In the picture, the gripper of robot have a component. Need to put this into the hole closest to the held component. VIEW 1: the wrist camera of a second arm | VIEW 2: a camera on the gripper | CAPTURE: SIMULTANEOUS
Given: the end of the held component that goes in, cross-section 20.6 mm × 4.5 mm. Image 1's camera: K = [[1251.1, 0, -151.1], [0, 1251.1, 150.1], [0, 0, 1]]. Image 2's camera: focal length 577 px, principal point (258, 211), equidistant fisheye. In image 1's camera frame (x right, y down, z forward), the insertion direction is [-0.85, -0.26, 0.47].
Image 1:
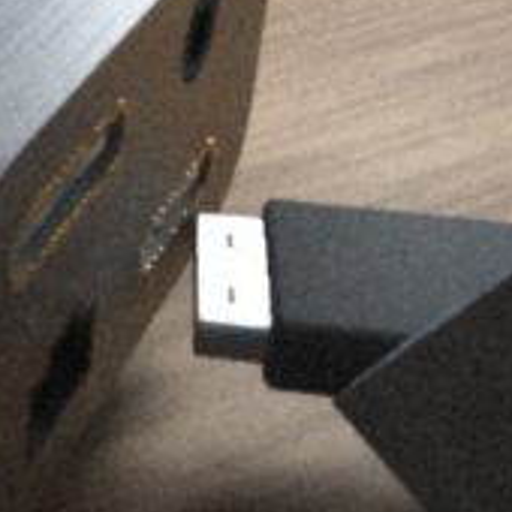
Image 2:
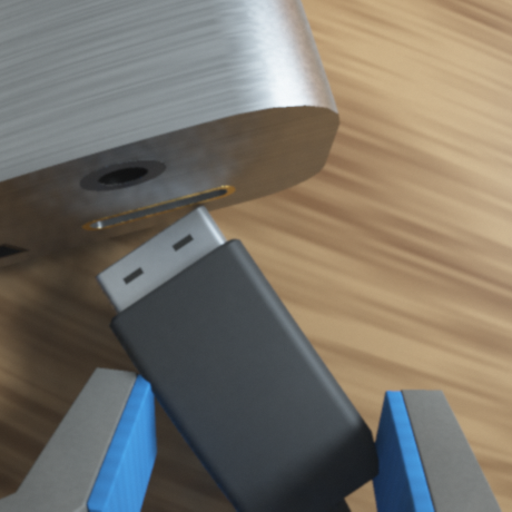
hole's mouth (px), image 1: (179, 208)
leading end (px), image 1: (194, 280)
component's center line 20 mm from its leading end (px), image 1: (397, 303)
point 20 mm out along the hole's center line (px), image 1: (377, 265)
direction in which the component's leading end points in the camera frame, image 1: [-0.97, -0.10, 0.20]
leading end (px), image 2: (149, 242)
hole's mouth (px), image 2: (158, 208)
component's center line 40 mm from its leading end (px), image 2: (294, 456)
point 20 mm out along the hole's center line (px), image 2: (191, 343)
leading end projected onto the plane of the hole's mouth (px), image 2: (144, 221)
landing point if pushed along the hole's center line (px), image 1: (162, 270)

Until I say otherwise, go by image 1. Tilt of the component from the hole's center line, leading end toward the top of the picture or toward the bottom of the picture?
down

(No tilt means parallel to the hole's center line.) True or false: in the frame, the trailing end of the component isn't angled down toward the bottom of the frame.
True

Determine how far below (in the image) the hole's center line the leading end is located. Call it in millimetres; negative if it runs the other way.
6.8

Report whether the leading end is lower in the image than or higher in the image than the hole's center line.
lower

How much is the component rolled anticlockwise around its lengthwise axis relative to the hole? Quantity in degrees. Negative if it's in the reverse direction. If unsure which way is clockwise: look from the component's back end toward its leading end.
-1

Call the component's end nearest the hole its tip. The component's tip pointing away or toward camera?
toward

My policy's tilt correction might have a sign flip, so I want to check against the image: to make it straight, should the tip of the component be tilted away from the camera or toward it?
The tip should be tilted away from the camera.

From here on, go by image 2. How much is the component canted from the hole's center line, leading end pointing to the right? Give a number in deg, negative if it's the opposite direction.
-19

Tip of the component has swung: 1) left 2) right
1
